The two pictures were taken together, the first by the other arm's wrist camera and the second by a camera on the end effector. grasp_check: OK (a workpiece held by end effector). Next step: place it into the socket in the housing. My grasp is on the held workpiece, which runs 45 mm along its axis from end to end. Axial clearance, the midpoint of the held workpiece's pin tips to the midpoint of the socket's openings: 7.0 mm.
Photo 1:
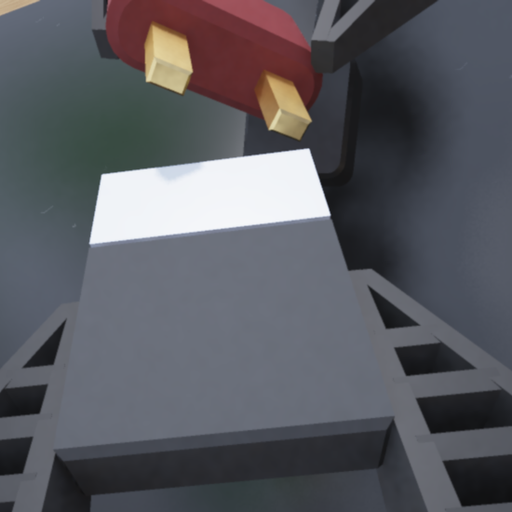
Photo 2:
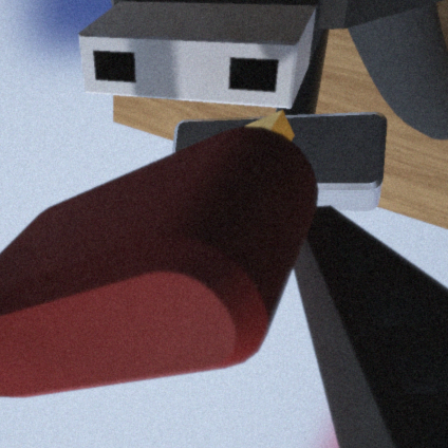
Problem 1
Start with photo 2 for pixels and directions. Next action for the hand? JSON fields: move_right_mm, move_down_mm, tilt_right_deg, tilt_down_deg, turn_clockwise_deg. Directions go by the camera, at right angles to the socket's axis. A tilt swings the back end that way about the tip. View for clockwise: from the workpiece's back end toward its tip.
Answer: {"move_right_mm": -6.4, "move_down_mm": -9.8, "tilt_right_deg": 3, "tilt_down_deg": 0, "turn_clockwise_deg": 30}
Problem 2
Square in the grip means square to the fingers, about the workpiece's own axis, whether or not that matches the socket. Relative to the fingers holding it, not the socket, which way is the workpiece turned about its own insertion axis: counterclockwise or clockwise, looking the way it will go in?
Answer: Counterclockwise
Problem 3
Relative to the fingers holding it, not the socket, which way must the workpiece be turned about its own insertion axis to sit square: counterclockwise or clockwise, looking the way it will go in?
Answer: Clockwise
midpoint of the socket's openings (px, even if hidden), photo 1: (207, 186)
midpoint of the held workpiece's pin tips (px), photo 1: (232, 103)
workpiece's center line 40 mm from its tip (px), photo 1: (209, 22)
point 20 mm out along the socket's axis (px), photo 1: (204, 129)
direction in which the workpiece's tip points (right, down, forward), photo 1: [0.10, 0.73, -0.68]
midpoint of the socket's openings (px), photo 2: (181, 70)
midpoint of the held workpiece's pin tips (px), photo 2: (203, 156)
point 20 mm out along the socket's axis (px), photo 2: (136, 124)
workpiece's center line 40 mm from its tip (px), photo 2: (86, 317)
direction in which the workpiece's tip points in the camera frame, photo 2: [0.42, -0.60, 0.68]
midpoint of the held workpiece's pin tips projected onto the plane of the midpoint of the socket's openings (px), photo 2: (214, 137)
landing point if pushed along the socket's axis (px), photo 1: (235, 123)
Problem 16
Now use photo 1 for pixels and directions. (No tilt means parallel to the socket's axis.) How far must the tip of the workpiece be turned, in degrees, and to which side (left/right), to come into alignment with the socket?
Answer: 3 degrees, left
